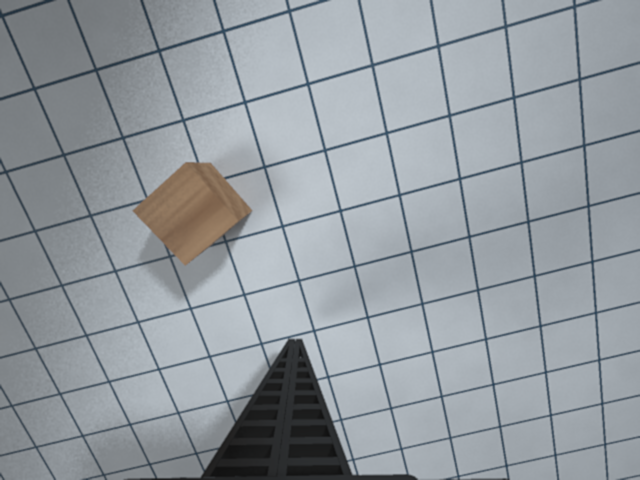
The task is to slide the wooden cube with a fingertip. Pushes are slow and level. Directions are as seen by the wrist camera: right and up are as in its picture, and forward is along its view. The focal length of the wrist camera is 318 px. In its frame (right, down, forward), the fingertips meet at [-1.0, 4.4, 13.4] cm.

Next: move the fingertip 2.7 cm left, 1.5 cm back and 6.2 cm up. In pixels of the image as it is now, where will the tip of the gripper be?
[220, 191]

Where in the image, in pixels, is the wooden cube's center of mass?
[198, 210]

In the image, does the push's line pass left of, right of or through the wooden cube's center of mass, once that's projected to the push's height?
Right of it

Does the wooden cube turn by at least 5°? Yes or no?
Yes
